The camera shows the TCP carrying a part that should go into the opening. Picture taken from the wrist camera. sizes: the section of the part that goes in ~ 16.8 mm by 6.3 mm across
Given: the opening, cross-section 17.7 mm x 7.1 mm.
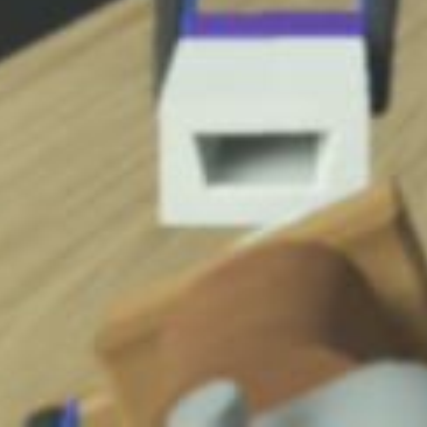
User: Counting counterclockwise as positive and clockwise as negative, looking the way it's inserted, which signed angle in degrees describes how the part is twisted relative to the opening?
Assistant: 22°
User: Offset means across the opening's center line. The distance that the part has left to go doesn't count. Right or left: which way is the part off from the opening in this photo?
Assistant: It's off to the right.
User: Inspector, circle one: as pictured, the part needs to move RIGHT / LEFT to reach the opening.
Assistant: Left
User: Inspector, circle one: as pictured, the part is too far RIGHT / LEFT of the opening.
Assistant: Right
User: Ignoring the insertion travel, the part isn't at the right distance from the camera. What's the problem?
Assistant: It's too far from the camera.
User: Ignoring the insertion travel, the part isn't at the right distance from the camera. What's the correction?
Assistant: Bring it closer to the camera.
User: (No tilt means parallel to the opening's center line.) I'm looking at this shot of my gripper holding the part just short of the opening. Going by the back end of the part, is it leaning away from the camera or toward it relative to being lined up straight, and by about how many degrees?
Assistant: Toward the camera, 7°
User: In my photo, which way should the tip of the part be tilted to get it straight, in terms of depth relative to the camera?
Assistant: Toward the camera
